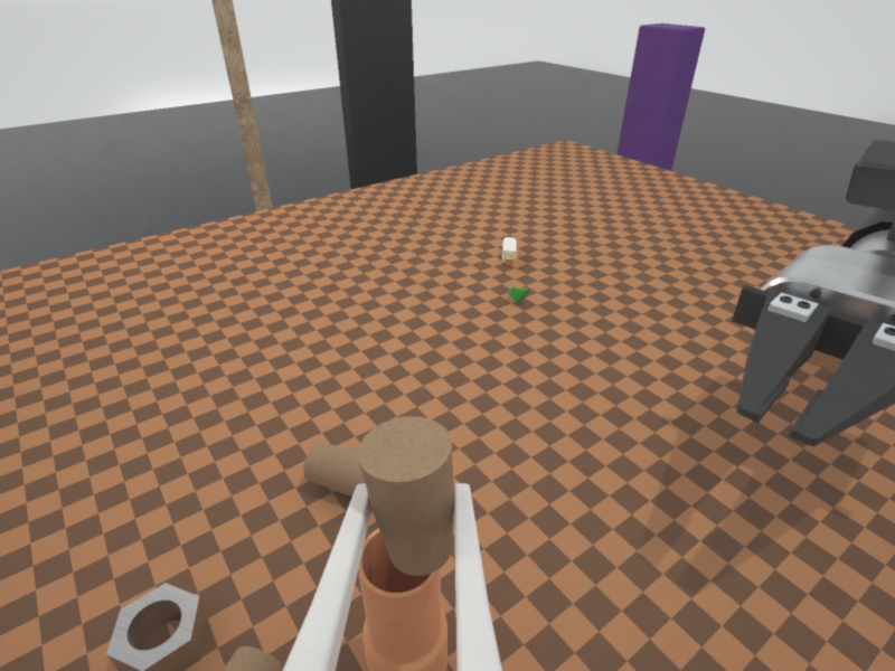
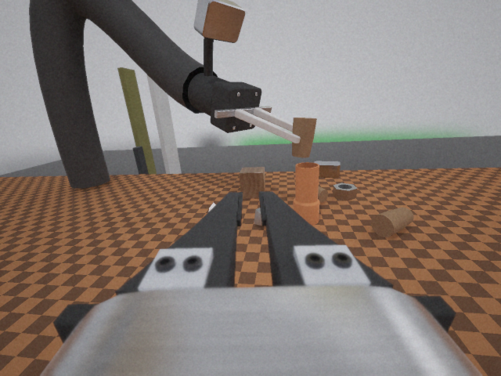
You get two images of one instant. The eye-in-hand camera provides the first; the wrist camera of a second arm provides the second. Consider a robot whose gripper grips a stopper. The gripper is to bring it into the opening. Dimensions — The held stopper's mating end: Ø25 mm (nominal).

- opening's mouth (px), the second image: (307, 165)
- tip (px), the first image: (420, 547)
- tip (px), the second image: (300, 155)
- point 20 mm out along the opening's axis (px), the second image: (307, 149)
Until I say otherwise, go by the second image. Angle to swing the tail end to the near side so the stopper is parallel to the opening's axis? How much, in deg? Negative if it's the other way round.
2
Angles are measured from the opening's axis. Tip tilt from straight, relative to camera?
2° toward the camera.
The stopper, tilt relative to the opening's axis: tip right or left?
left
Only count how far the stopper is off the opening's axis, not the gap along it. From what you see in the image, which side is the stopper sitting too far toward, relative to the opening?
The left
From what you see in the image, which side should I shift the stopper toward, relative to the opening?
The right
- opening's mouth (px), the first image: (399, 557)
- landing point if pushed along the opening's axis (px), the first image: (421, 569)
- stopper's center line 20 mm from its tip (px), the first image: (414, 504)
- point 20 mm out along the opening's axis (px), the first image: (395, 521)
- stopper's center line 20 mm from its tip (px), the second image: (302, 139)
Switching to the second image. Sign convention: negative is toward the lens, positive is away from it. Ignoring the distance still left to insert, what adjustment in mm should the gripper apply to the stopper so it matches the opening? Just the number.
4.5
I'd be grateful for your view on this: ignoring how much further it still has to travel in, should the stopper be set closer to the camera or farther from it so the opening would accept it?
farther
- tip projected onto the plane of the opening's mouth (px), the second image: (300, 166)
